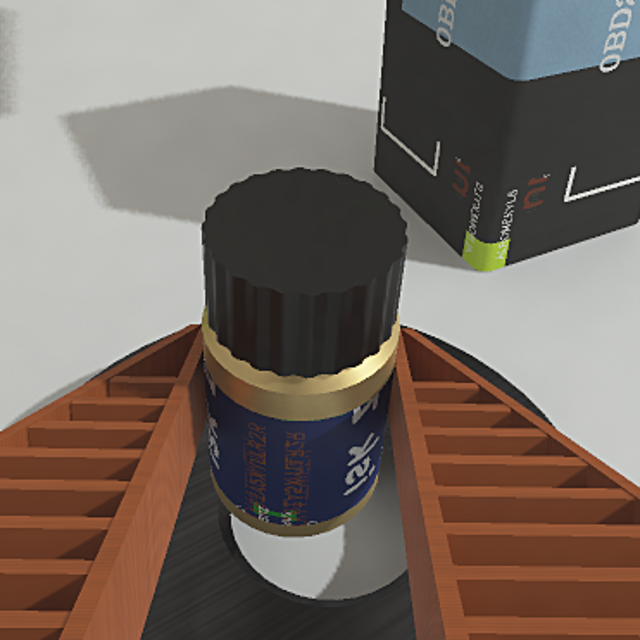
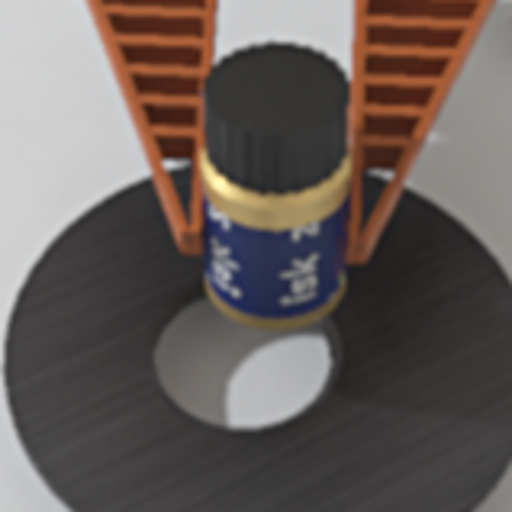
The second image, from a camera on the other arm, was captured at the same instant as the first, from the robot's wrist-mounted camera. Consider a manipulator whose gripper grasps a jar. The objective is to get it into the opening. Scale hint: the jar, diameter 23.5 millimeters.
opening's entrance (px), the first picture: (330, 499)
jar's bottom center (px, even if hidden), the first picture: (295, 469)
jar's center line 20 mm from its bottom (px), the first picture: (299, 374)
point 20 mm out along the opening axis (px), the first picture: (335, 411)
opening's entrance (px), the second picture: (242, 349)
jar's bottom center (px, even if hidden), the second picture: (275, 286)
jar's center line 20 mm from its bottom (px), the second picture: (275, 202)
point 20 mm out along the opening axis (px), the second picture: (242, 276)
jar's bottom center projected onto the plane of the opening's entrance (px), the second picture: (273, 332)
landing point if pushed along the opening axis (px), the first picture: (294, 522)

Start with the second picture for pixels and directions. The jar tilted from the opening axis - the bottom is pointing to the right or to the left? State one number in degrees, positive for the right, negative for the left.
1

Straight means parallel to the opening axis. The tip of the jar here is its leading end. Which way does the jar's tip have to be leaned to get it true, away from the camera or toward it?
Away

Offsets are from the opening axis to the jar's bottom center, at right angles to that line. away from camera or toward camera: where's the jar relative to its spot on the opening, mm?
away from camera, 4.1 mm

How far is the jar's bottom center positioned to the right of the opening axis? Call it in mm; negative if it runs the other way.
5.5

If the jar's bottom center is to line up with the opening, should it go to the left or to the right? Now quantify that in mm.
left, 5.5 mm
